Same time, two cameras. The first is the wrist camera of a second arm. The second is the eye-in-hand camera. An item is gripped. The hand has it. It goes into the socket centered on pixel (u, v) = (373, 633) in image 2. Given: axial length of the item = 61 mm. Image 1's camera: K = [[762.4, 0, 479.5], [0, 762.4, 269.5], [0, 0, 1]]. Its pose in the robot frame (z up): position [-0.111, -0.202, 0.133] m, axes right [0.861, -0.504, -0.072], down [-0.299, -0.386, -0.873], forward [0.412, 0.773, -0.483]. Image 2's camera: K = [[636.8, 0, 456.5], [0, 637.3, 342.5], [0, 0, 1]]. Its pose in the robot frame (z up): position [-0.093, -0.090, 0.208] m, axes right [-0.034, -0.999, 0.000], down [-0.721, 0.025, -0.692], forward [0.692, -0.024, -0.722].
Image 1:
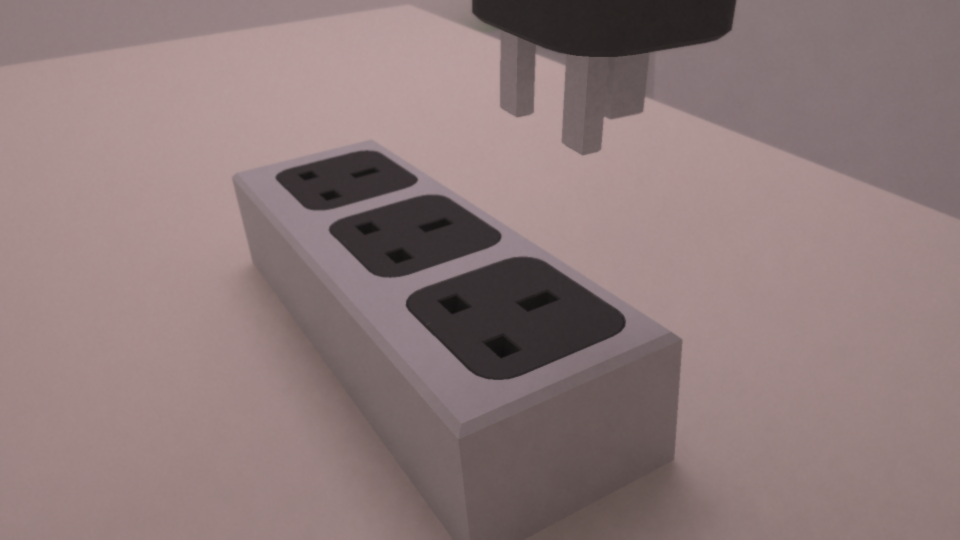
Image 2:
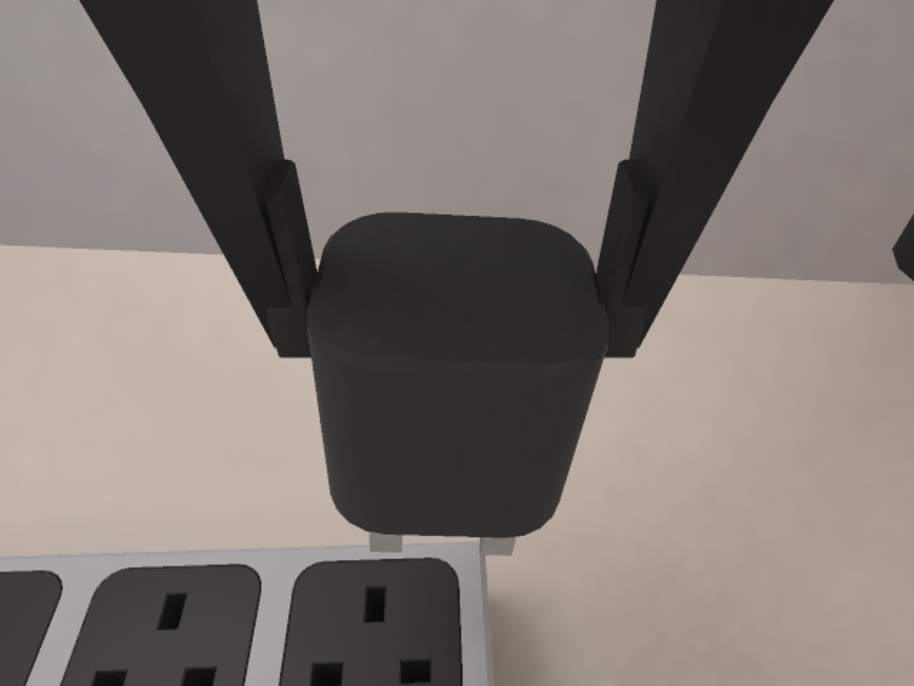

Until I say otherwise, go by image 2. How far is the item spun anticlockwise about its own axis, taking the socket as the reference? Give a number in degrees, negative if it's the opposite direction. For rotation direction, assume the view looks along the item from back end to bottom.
-2
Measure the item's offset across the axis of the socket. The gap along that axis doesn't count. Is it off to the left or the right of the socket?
right
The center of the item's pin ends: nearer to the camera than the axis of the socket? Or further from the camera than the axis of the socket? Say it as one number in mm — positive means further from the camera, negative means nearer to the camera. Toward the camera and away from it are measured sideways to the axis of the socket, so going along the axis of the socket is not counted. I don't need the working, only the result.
5.6
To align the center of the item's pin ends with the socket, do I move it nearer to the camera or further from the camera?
nearer
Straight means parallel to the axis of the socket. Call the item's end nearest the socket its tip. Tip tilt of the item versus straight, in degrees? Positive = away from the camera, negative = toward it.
-2°
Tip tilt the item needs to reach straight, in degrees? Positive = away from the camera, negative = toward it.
+2°
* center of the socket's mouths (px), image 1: [511, 310]
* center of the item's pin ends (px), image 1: [588, 120]
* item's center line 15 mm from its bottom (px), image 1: [594, 41]
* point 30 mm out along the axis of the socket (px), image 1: [504, 193]
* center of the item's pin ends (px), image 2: [442, 504]
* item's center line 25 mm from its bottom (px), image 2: [447, 431]
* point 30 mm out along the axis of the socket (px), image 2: [360, 584]
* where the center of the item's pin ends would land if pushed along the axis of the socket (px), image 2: [445, 597]
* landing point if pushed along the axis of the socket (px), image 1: [589, 333]
